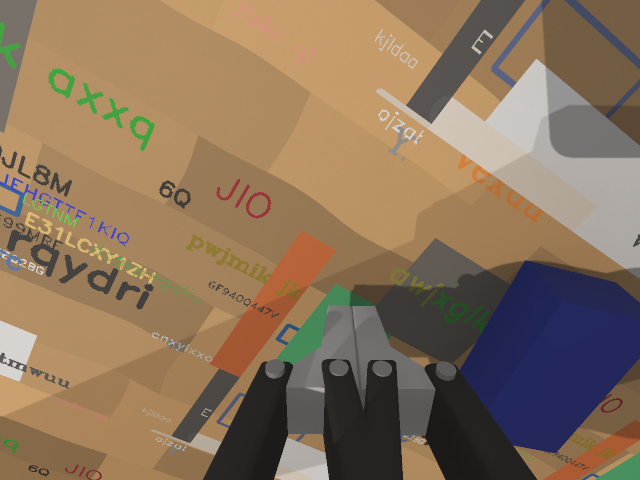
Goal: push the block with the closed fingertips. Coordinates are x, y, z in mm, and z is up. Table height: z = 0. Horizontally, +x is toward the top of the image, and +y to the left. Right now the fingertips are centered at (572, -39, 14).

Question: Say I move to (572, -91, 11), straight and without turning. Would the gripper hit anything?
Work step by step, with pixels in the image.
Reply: Path of the gripper's tip: (350, 327) to (511, 319)
Height above the table: 14 mm to 11 mm
After 37 mm, a finger hits the block at (517, 366).
Answer: Yes
